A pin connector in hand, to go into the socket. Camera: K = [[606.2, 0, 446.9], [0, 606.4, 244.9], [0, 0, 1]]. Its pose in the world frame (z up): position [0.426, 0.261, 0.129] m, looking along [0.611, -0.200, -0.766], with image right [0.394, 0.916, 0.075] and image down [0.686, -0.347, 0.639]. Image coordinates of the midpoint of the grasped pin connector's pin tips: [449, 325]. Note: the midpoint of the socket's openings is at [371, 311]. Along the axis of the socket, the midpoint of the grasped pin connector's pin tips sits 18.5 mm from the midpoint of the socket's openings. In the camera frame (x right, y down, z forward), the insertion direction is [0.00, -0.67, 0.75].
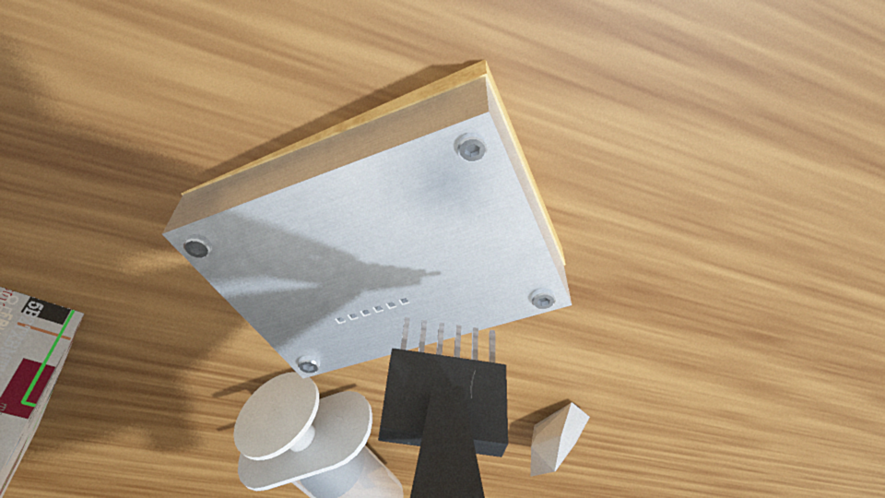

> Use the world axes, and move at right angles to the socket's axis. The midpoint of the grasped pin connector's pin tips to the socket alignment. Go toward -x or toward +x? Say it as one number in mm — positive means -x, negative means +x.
-7.5
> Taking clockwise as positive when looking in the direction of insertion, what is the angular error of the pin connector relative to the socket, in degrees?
33°
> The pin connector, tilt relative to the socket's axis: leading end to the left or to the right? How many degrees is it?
3° right
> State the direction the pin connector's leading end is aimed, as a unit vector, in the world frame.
[0.00, 0.14, -0.99]
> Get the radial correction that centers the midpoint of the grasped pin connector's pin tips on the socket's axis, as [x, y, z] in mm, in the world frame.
[7.5, -23.7, -2.0]
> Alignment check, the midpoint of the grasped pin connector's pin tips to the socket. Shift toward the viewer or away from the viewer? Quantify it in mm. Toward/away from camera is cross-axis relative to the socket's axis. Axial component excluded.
17.9 mm away
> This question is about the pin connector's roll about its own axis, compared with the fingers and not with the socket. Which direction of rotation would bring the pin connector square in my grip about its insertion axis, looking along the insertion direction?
Counterclockwise
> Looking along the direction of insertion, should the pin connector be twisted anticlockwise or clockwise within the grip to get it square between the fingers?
anticlockwise
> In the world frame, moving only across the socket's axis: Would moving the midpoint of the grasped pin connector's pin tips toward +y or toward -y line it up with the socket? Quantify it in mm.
23.7 mm -y
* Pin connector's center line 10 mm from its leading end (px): [447, 366]
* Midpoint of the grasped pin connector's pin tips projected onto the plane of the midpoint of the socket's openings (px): [449, 262]
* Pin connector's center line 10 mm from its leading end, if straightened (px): [449, 365]
